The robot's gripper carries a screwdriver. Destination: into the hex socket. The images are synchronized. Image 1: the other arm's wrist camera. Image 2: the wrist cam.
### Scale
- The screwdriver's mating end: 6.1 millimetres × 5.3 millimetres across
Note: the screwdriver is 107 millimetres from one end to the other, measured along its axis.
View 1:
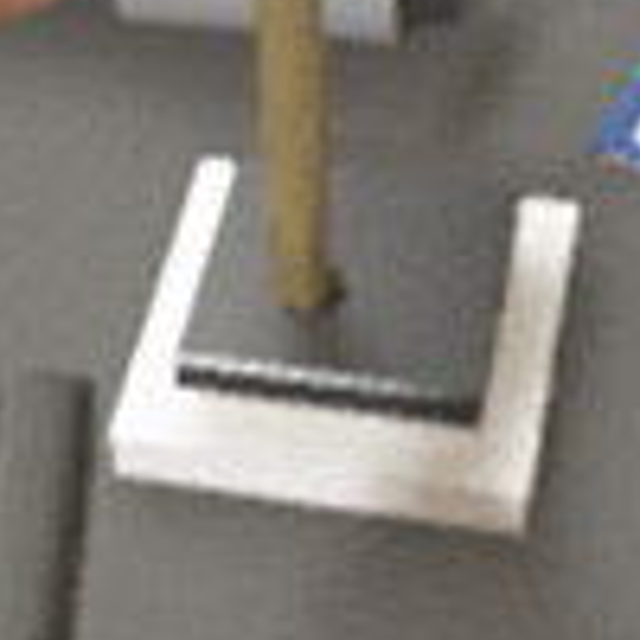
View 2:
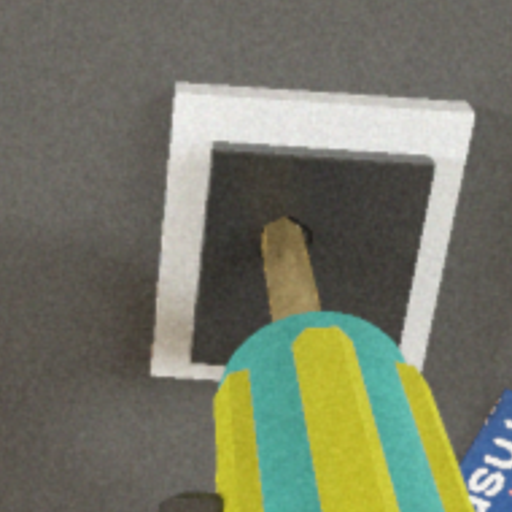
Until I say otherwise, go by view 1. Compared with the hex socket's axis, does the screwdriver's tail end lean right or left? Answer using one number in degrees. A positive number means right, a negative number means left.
-0.5
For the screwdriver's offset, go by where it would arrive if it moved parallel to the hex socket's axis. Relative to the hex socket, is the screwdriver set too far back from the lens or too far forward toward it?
Too far forward toward the lens, 1 mm.
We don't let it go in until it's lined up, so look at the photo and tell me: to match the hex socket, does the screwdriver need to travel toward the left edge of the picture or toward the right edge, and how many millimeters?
Toward the right edge, 1 mm
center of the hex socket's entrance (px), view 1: [312, 289]
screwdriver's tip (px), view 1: [301, 293]
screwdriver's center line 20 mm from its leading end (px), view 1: [295, 152]
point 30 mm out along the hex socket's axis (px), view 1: [308, 67]
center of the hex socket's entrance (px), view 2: [286, 244]
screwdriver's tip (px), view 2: [281, 236]
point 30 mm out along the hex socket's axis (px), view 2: [304, 326]
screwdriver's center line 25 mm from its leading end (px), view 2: [293, 301]
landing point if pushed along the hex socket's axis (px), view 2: [281, 236]
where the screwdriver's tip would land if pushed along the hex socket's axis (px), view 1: [301, 294]
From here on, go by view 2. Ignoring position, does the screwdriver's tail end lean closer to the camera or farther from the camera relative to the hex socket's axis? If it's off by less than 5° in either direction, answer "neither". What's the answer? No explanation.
neither
